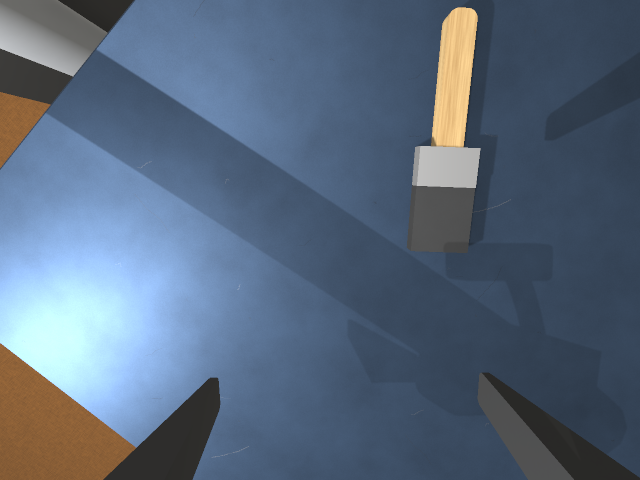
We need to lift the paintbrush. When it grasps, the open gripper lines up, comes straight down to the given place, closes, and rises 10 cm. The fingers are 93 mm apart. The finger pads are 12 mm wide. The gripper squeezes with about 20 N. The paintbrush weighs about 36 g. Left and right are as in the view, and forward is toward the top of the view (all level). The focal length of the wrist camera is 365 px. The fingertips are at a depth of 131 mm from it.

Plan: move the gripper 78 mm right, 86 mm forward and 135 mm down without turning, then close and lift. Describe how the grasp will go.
It's held firmly, and lifts cleanly.

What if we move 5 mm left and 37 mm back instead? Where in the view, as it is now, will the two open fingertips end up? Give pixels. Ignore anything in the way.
[212, 479] and [458, 474]

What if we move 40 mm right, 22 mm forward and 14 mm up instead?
[332, 353] and [632, 347]
